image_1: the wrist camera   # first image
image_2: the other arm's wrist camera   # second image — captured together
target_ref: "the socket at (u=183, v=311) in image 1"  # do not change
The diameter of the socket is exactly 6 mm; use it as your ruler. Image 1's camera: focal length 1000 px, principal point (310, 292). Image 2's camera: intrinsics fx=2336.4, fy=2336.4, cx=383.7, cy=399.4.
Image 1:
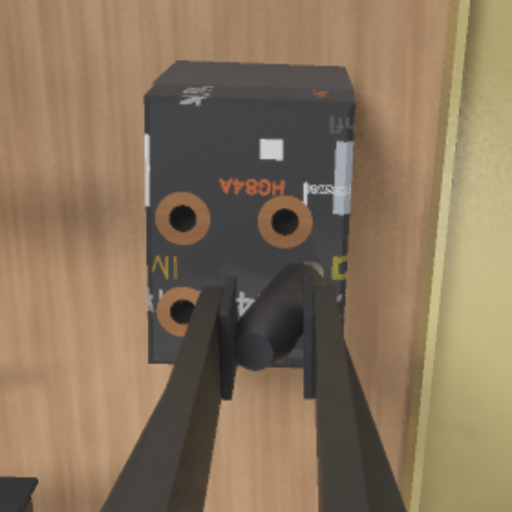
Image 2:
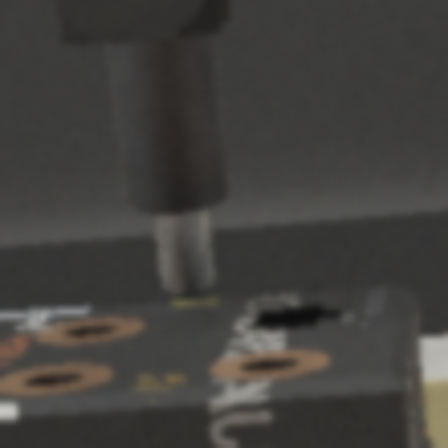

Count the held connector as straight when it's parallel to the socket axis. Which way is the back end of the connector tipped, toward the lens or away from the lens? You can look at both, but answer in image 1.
Away from the lens
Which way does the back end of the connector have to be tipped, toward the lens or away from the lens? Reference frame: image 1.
Toward the lens
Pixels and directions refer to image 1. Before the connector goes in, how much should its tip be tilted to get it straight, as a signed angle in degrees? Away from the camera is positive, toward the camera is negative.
+3°
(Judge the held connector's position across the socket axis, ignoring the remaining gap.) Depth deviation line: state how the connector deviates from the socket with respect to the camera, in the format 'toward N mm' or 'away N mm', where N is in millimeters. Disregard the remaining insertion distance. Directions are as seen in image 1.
toward 14 mm
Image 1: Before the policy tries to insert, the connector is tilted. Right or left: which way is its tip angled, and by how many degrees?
Right, 14 degrees
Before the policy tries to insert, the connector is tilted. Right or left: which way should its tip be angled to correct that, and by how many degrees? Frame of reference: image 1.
Left, 14 degrees
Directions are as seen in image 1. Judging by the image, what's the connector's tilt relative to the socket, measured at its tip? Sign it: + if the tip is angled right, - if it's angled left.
14°
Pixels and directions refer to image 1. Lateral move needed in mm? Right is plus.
-26 mm
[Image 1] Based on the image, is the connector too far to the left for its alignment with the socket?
No
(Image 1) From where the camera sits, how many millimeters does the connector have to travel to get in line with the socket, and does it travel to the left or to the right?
26 mm, to the left
